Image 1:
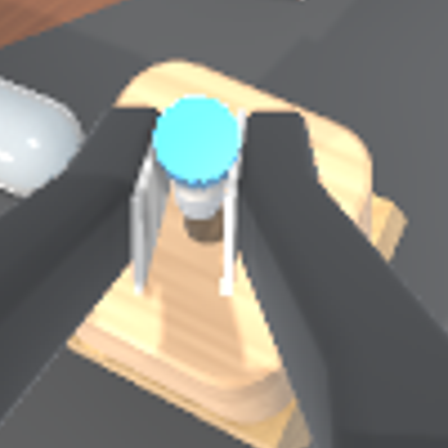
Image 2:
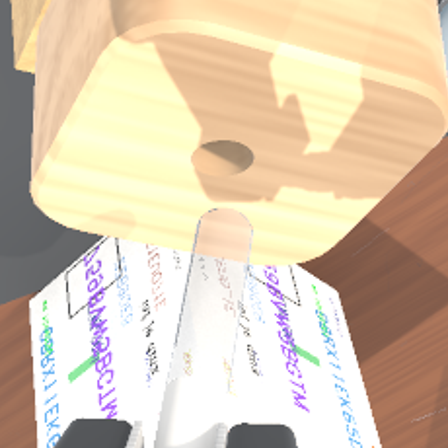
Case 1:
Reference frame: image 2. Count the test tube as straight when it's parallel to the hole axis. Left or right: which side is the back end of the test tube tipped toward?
Left
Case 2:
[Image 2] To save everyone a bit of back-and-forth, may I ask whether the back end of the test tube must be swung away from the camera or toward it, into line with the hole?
Away
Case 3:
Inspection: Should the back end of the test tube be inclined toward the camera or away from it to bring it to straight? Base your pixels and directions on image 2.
The back end should be inclined 16° away from the camera.
